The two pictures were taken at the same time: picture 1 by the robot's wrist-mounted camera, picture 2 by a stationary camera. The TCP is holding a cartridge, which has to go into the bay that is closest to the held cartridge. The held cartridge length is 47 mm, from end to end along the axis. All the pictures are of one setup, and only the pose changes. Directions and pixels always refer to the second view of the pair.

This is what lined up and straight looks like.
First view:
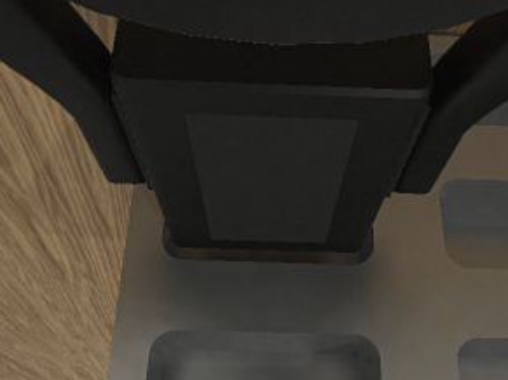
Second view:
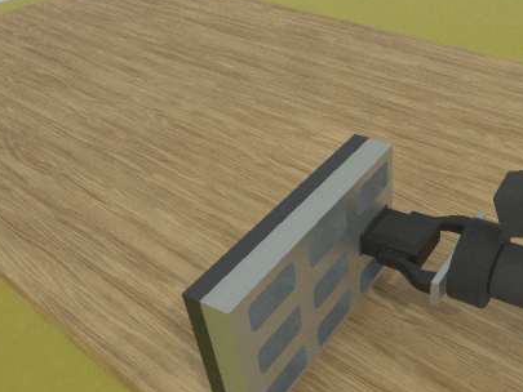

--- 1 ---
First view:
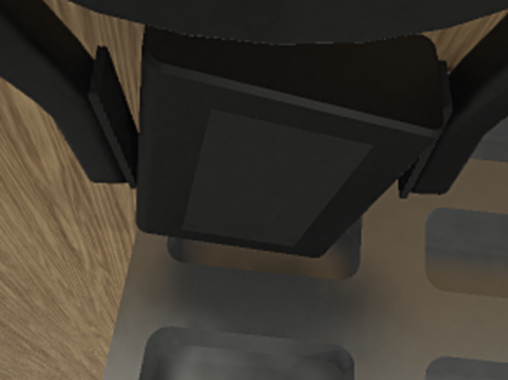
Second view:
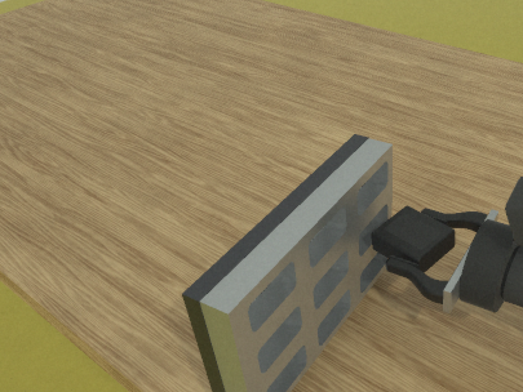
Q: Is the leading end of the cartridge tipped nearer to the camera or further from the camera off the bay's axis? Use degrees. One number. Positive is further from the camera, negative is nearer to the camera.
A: 12
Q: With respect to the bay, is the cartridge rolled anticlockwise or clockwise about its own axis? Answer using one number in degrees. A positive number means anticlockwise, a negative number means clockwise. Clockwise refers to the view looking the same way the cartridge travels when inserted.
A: 5
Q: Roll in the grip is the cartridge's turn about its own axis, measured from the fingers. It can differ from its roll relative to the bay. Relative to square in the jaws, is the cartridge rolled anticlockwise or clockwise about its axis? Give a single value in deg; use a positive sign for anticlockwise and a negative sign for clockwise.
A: 0
